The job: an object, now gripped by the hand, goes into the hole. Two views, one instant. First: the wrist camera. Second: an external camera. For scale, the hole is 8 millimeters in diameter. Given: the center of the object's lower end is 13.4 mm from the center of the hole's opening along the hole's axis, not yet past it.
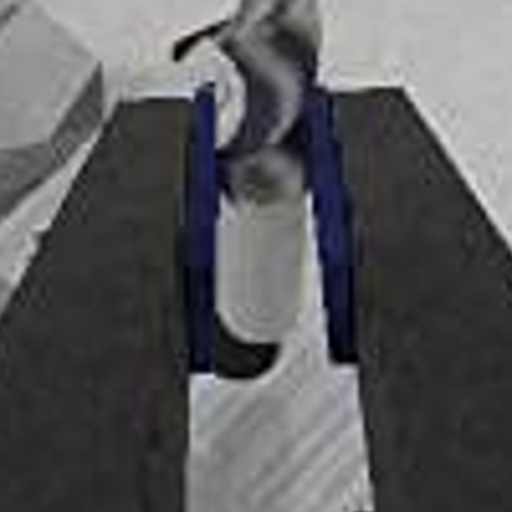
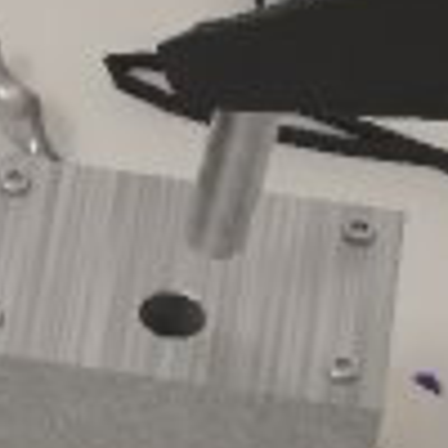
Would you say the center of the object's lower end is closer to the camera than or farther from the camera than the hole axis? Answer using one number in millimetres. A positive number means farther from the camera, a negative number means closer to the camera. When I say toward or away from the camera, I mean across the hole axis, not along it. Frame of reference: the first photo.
-2.7
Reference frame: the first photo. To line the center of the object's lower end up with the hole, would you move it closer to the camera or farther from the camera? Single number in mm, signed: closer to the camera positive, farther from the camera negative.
-2.7
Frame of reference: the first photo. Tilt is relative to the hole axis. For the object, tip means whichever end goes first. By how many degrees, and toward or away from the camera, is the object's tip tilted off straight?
5.1 degrees, away from the camera.
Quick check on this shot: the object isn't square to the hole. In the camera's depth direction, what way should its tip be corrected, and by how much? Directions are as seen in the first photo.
Toward the camera, 5.1°
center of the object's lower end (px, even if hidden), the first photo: [259, 306]
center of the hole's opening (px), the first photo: [240, 342]
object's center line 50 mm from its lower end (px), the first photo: [267, 59]
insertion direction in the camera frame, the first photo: [0.03, 0.61, 0.80]
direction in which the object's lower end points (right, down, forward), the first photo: [-0.01, 0.53, 0.85]
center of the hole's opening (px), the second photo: [172, 313]
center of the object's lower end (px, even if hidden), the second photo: [212, 239]
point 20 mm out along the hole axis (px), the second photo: [190, 192]
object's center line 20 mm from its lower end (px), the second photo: [246, 120]
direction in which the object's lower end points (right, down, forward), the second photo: [-0.12, 0.56, 0.82]
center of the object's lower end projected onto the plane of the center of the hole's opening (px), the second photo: [200, 319]
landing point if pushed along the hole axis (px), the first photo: [263, 366]
